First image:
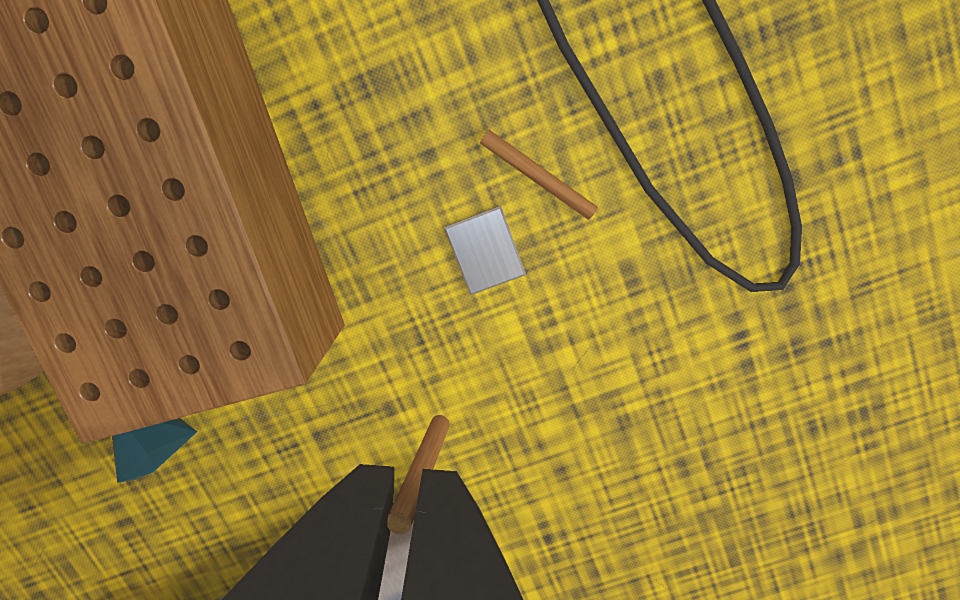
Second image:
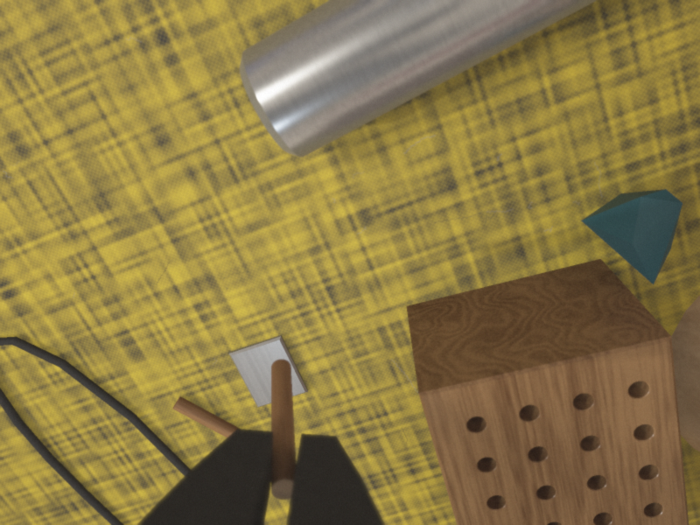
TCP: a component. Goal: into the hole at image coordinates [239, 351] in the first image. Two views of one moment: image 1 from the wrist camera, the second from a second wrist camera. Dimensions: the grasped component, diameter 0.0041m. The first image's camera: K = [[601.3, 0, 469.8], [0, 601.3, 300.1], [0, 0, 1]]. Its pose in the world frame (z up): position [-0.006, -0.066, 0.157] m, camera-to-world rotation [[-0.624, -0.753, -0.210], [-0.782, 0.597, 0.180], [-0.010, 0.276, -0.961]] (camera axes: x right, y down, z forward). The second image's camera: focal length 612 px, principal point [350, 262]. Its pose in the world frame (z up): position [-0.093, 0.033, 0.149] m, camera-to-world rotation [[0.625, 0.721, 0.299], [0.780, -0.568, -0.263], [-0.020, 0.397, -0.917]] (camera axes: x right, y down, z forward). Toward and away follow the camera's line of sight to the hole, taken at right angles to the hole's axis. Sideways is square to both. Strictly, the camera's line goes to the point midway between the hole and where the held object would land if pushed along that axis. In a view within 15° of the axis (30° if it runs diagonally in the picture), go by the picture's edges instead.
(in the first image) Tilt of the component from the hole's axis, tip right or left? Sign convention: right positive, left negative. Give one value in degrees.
7.1
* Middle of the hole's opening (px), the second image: [476, 425]
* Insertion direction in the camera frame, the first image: [0.01, -0.28, 0.96]
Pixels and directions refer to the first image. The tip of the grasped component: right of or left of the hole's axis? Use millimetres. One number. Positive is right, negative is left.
44
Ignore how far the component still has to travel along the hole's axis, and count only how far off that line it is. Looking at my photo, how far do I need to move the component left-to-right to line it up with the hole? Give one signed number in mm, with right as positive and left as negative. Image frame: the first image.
-44 mm
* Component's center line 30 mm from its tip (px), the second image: [283, 471]
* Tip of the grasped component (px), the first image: [440, 423]
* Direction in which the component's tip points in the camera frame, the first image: [0.15, -0.27, 0.95]
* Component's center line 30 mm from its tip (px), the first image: [404, 508]
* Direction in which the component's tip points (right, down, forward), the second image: [-0.12, -0.40, 0.91]
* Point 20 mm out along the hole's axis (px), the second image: [495, 493]
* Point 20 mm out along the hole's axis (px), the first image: [196, 391]
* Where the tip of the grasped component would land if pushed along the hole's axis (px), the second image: [282, 362]
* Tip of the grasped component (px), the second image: [281, 367]
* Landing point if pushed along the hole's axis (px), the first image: [440, 419]
